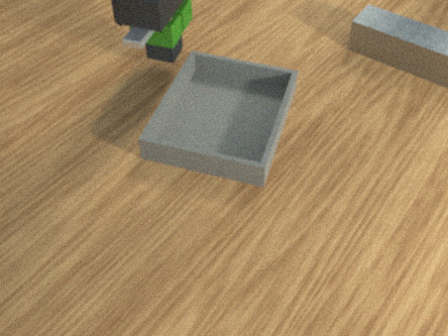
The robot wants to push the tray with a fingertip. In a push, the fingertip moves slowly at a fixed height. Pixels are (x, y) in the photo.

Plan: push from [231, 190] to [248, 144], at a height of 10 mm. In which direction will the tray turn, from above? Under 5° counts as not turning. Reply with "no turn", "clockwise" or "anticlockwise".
anticlockwise
